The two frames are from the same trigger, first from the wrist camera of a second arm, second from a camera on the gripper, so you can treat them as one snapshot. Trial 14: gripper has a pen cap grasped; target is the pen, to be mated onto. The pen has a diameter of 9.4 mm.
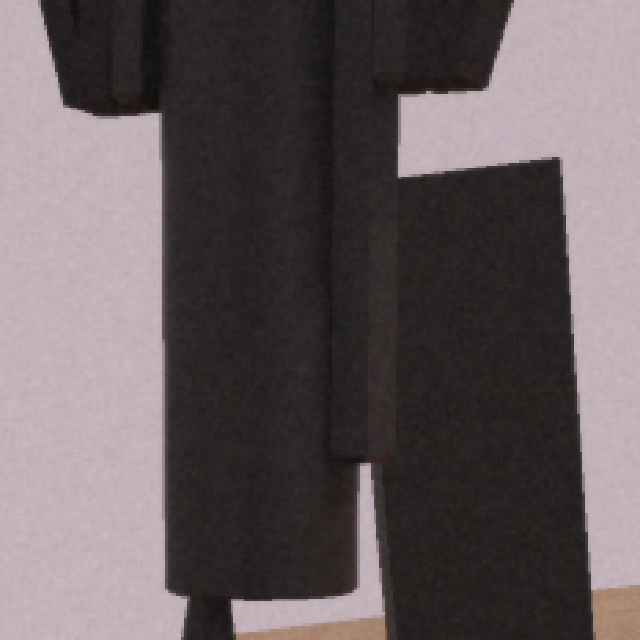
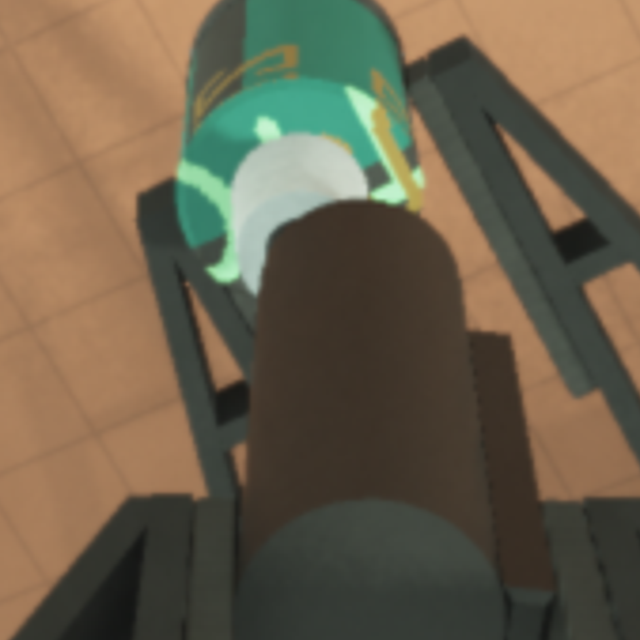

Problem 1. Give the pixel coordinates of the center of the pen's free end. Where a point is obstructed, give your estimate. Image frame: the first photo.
(209, 595)
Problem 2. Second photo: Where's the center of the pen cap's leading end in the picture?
(360, 291)
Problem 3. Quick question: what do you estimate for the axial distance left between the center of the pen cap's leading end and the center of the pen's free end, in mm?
0.5 mm
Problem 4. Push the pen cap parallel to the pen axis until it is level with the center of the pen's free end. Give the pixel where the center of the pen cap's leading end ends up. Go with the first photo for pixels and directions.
(260, 598)
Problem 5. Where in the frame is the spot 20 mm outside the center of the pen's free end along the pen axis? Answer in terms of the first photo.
(212, 285)
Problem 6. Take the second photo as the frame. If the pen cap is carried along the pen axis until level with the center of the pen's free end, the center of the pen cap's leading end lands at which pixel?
(360, 288)
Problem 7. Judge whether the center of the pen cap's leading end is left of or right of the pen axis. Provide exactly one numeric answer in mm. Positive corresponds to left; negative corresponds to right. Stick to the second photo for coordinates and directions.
-3.7
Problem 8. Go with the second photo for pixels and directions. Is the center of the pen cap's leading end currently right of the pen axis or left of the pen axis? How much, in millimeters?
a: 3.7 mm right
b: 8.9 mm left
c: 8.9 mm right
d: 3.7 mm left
a
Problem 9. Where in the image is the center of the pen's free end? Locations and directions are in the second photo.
(301, 290)
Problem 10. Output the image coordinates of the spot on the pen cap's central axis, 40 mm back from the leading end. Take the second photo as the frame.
(368, 605)
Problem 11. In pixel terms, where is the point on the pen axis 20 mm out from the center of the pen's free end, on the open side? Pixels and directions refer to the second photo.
(304, 429)
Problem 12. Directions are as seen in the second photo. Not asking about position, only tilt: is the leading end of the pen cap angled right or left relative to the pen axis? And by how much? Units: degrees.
right, 1°
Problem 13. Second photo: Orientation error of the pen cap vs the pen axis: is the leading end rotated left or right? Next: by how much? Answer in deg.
right, 1°
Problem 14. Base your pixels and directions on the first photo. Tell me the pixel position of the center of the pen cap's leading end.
(261, 591)
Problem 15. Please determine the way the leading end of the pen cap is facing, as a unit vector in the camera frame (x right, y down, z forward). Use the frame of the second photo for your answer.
[0.04, -0.30, 0.95]
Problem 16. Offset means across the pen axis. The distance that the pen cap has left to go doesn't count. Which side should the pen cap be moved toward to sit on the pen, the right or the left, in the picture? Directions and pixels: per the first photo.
left
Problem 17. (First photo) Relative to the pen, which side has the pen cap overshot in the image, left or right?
Right
